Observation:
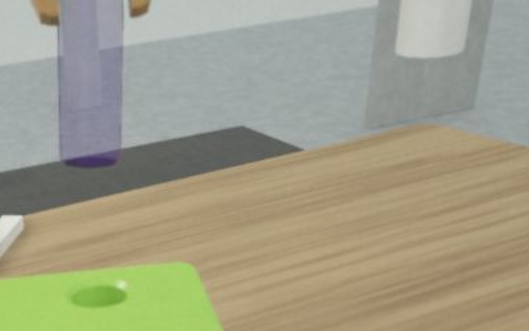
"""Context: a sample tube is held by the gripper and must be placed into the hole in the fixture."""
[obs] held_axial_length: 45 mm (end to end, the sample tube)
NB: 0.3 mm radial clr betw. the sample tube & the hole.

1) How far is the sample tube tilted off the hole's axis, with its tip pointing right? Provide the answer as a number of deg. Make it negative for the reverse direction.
-4
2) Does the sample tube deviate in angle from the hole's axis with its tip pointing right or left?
Left
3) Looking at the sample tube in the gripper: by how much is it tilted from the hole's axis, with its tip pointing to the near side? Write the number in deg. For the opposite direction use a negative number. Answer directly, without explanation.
4
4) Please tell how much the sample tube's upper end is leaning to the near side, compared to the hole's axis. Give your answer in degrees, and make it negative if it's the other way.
-4
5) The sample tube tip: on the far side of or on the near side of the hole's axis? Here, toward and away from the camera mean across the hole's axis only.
Near side
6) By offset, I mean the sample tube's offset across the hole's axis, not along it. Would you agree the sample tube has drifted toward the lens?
Yes
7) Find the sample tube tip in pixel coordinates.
(90, 162)
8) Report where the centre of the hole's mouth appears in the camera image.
(98, 292)
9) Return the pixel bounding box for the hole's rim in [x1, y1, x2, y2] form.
[70, 280, 127, 305]
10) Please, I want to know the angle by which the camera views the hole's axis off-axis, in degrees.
65
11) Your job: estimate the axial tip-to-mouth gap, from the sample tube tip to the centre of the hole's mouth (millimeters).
30.1
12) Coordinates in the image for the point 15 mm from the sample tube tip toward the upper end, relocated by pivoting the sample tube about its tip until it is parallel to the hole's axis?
(84, 84)
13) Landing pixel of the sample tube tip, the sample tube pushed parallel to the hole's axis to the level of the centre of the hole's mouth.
(99, 296)
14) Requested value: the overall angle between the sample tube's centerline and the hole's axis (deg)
6
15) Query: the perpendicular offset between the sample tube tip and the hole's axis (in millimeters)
1.8
